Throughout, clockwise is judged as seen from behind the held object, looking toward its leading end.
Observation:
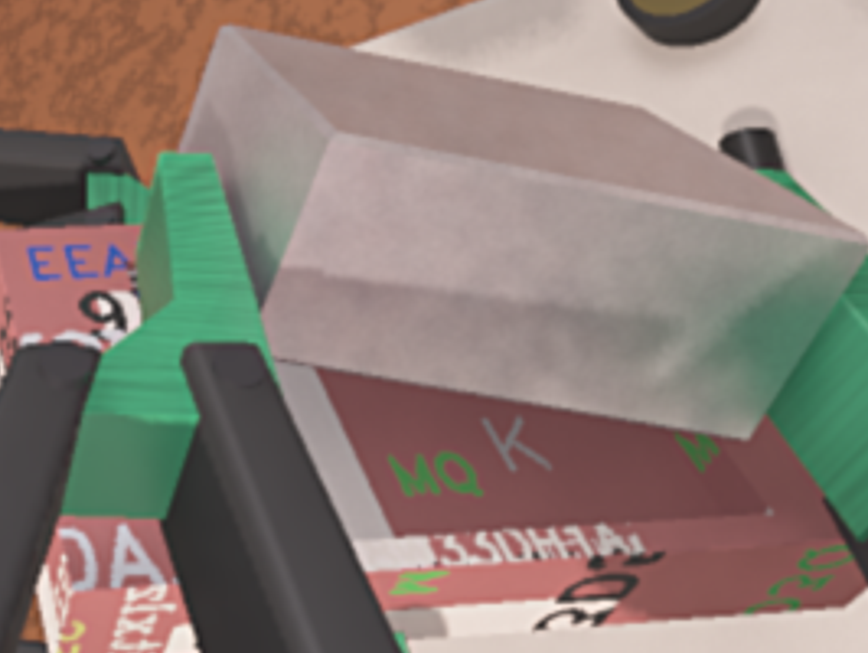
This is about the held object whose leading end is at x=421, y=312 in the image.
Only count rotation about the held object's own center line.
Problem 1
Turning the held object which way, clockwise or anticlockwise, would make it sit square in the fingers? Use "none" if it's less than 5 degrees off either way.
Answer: none
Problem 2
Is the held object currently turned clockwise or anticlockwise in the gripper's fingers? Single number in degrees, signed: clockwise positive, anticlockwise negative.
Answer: -2
